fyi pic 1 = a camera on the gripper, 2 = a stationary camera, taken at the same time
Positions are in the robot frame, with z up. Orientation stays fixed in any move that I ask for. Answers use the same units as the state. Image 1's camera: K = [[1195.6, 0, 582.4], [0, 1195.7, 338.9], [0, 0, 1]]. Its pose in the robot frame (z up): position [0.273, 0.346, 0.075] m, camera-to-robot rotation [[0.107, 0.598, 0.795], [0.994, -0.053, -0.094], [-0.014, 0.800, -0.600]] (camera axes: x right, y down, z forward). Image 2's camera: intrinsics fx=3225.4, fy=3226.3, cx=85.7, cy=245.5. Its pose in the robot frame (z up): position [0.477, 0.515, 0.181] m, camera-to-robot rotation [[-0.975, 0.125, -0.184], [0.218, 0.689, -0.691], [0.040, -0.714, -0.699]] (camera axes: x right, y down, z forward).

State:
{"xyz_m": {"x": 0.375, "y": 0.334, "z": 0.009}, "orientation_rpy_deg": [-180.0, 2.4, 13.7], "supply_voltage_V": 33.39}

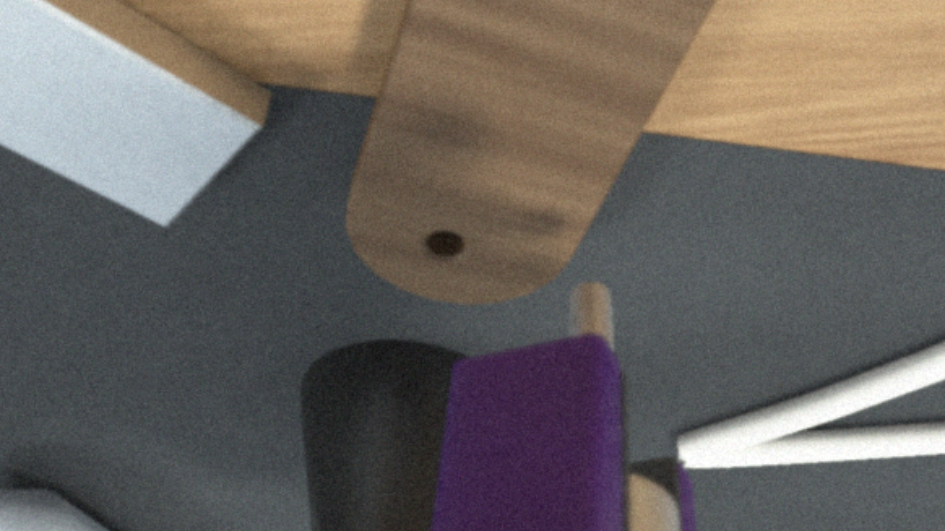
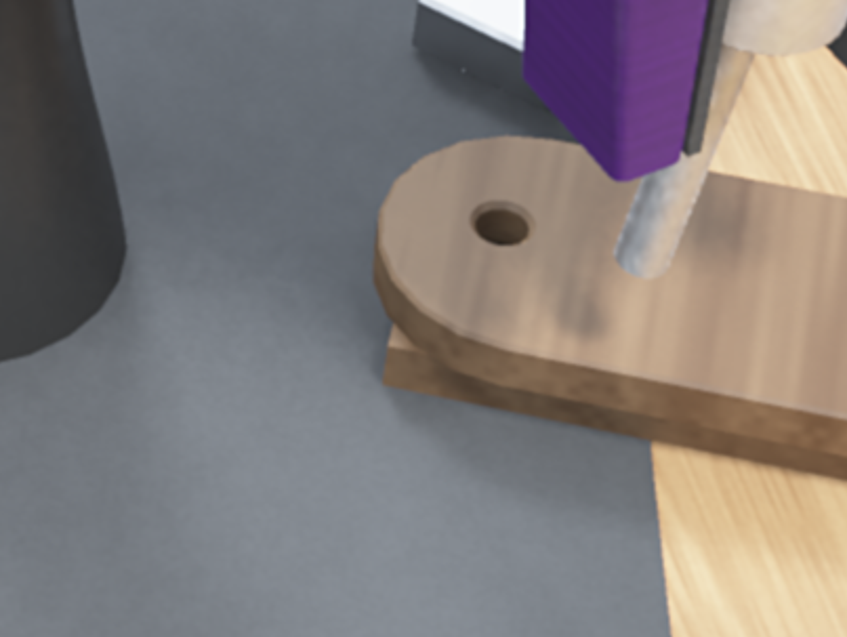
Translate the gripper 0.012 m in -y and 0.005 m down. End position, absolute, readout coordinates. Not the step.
{"x": 0.375, "y": 0.322, "z": 0.004}
